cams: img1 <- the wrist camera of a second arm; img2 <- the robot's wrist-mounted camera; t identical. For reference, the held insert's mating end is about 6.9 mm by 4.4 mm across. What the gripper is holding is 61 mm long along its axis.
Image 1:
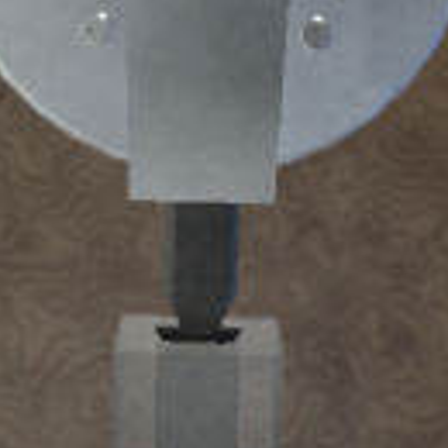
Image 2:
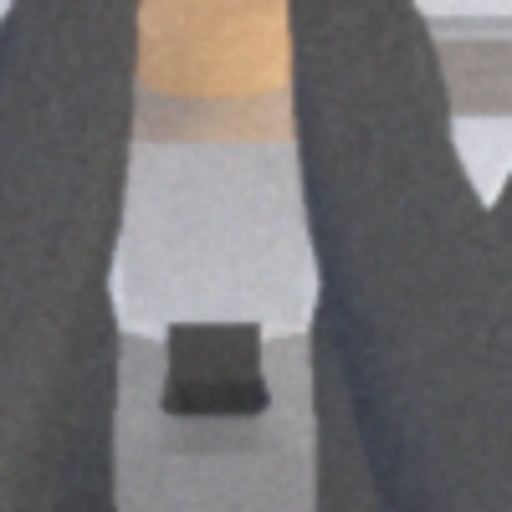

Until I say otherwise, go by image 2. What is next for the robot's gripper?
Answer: It's lined up and straight, so push it straight in.
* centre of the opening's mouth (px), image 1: [198, 334]
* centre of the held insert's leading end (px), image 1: [198, 332]
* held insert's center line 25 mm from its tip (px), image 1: [205, 54]
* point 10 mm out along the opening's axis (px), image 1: [201, 226]
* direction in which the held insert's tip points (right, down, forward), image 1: [-0.02, 0.98, 0.20]
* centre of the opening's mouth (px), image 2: [214, 382]
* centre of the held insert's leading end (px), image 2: [214, 381]
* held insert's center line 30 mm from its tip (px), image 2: [213, 83]
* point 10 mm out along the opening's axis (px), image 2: [214, 289]
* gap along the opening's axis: 0.2 mm
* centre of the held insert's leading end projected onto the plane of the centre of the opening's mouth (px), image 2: [214, 382]
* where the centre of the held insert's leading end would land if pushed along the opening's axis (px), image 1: [198, 334]
